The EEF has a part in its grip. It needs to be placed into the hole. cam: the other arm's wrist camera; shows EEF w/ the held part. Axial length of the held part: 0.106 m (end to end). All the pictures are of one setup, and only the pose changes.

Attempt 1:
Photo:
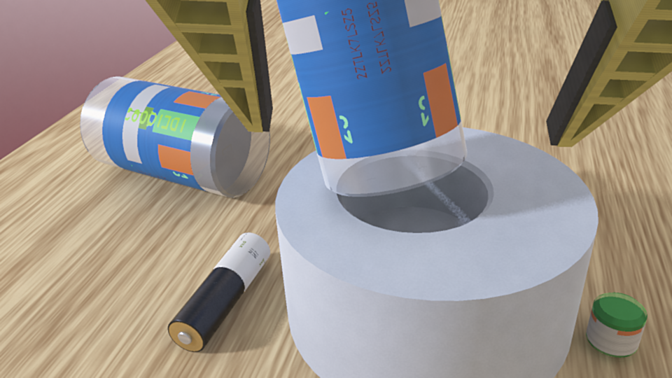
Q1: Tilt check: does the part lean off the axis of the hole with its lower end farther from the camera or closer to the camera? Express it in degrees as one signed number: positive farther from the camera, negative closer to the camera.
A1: -13
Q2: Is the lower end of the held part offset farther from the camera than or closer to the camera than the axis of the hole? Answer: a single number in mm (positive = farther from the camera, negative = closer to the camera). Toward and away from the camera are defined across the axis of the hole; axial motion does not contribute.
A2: -2.6
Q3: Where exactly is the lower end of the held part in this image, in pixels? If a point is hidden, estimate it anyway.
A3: (395, 171)
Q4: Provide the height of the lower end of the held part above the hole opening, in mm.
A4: 9.1

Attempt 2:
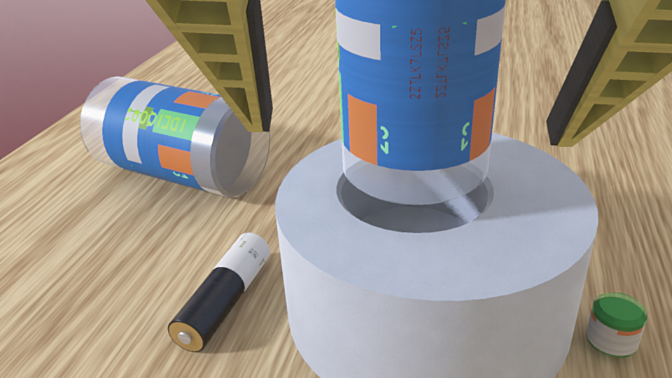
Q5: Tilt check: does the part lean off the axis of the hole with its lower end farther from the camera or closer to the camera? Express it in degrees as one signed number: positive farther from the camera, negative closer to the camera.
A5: 0
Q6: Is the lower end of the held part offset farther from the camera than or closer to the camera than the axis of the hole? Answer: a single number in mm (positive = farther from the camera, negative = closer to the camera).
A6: 0.0
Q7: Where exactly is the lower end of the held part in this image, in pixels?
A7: (414, 167)
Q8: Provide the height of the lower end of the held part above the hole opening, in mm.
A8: 9.2

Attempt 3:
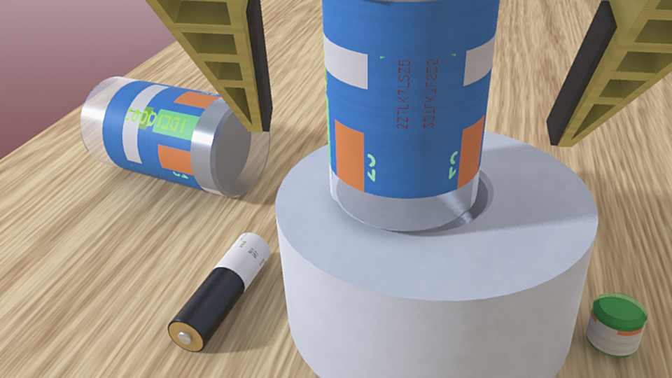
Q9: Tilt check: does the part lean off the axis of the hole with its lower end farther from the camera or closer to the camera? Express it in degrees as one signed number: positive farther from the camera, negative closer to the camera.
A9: 1
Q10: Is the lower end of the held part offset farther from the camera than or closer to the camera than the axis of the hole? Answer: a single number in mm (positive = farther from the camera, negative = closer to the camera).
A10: -7.6
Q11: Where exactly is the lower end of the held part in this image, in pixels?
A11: (402, 190)
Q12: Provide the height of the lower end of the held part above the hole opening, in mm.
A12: 3.2

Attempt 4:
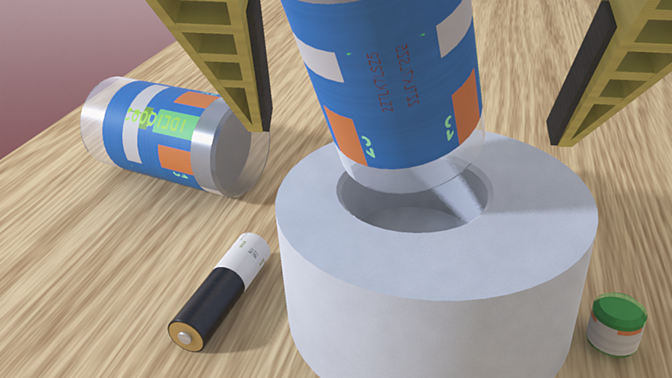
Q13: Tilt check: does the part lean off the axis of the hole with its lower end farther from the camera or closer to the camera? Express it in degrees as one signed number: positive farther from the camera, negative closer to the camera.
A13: 18
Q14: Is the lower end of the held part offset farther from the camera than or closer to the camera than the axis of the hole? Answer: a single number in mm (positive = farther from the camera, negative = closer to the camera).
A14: 2.3
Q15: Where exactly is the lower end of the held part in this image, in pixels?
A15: (411, 140)
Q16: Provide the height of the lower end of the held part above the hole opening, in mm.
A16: 20.6

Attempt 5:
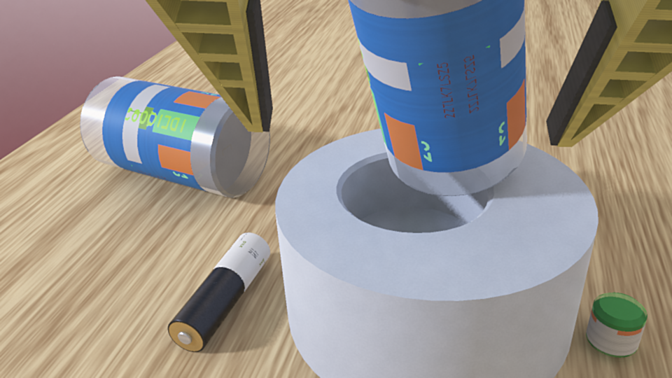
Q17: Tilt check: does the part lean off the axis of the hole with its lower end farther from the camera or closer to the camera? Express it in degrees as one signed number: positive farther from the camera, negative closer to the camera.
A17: 16
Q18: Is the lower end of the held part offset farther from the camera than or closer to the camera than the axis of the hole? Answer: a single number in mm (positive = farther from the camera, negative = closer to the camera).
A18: 19.4
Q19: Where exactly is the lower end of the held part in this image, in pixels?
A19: (455, 148)
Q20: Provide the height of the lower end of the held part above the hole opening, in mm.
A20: 8.8

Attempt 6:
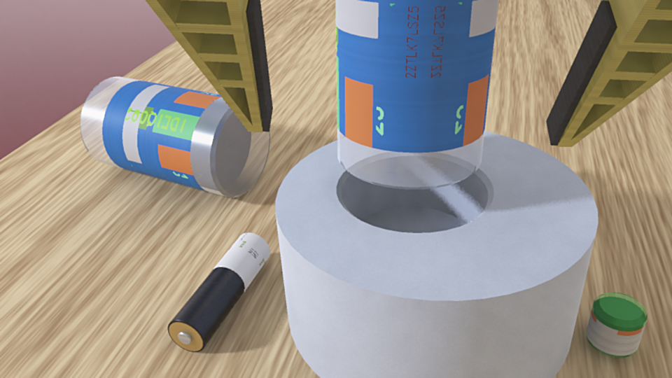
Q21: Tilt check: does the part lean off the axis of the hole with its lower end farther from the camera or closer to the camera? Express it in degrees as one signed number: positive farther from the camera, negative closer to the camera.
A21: -5
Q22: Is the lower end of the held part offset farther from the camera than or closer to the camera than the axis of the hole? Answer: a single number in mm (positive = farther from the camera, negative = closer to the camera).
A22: 3.7
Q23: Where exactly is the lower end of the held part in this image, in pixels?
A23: (408, 159)
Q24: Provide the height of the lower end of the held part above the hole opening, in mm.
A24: 11.1

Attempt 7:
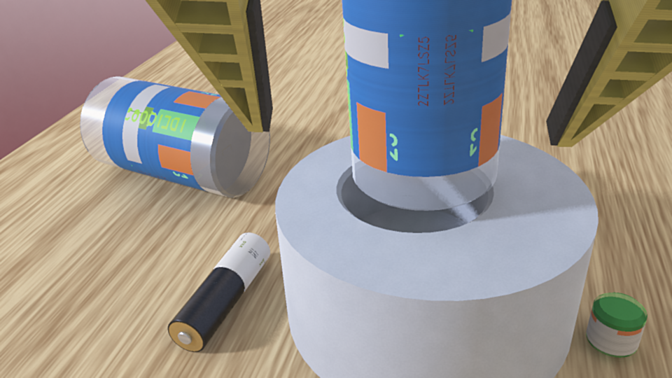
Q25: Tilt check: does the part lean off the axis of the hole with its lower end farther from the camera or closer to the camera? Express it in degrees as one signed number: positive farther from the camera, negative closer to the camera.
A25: 0
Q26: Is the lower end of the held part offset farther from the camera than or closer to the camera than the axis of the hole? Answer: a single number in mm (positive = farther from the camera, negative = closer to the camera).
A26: 1.0
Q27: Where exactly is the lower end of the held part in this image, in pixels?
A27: (423, 174)
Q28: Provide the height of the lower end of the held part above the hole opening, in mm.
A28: 5.8

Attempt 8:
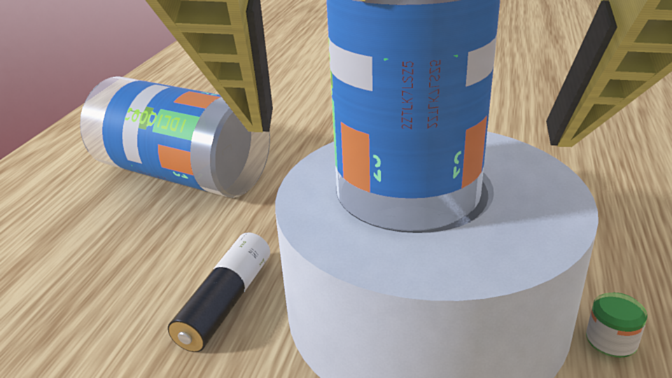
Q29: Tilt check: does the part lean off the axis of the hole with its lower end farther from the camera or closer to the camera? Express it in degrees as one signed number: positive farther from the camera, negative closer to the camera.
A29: 0
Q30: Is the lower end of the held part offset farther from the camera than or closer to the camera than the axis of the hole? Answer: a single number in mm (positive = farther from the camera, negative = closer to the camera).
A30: -4.2
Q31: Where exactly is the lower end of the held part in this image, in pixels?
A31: (407, 191)
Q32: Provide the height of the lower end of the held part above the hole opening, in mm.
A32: 0.1
